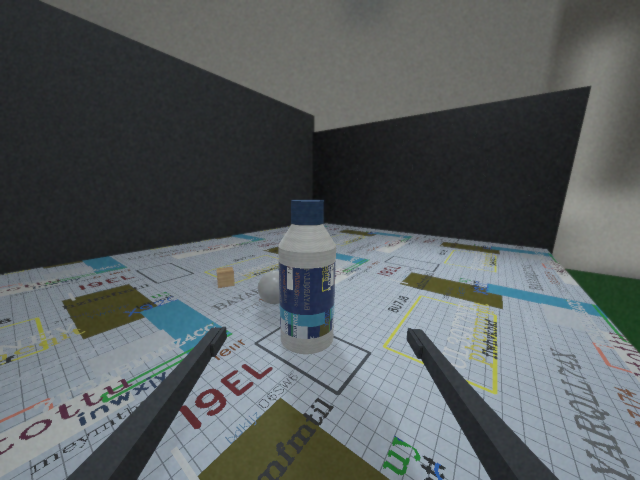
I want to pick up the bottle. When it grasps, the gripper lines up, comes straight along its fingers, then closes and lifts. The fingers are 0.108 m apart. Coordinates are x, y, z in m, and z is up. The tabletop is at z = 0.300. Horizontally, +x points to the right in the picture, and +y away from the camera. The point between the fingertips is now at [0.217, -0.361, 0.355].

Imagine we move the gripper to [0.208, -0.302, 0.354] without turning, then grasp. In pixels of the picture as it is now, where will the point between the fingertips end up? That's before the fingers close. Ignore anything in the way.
[307, 292]

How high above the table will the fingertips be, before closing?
0.054 m

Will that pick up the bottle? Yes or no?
No

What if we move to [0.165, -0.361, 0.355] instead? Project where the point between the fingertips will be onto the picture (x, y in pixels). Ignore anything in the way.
[230, 331]

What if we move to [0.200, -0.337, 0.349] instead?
[293, 320]

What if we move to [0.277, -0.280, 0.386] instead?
[384, 250]
